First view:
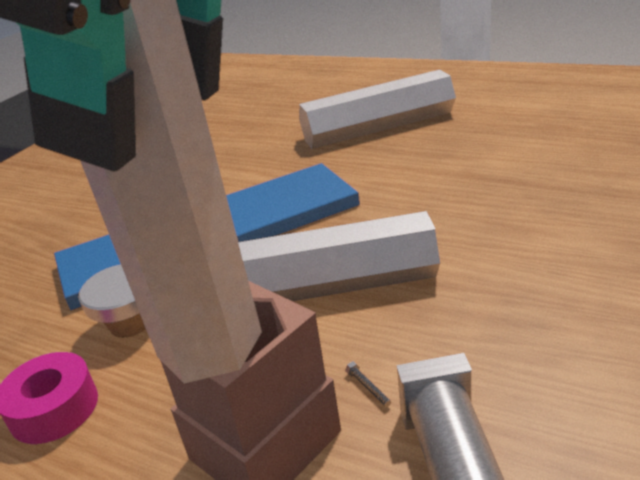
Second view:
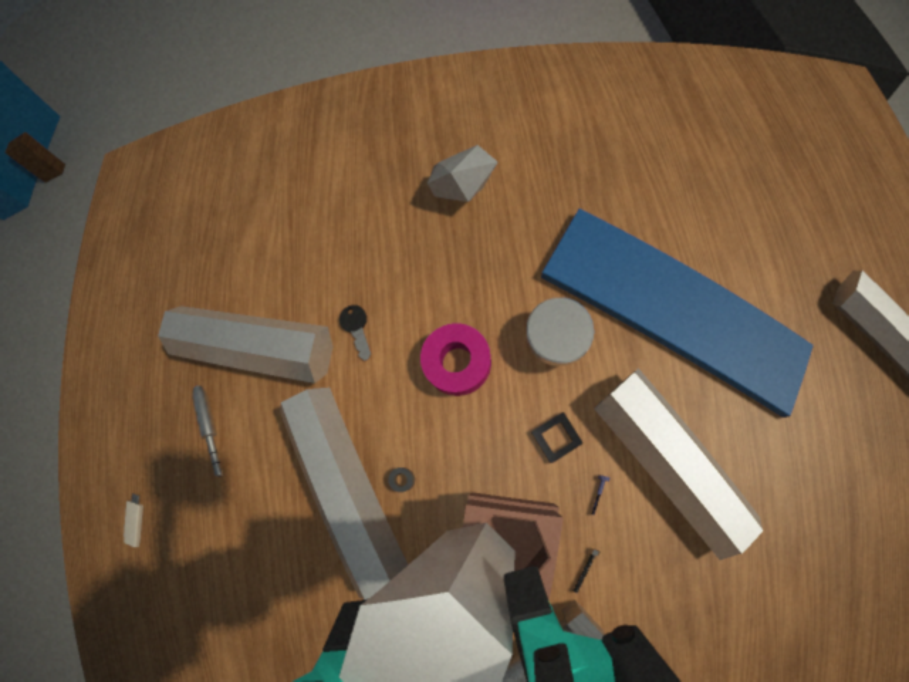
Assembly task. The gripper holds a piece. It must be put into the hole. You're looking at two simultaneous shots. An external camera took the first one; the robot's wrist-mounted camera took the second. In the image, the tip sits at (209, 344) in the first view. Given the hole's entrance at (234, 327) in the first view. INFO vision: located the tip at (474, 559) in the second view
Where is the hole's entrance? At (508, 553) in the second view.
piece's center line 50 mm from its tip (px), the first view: (171, 227)
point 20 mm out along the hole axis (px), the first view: (224, 285)
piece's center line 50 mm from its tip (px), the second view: (462, 585)
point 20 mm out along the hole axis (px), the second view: (508, 561)
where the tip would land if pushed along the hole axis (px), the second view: (475, 557)
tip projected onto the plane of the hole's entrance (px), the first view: (212, 354)
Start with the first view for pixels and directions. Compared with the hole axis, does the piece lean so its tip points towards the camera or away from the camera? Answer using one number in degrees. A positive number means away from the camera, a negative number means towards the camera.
1
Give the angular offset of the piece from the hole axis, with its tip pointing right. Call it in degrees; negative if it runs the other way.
1
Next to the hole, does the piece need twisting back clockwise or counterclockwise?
clockwise
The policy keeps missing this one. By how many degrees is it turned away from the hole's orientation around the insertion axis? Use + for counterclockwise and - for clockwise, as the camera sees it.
22°
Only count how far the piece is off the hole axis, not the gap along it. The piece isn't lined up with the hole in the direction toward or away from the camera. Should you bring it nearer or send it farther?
Farther
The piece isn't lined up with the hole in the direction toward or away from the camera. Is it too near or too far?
Too near
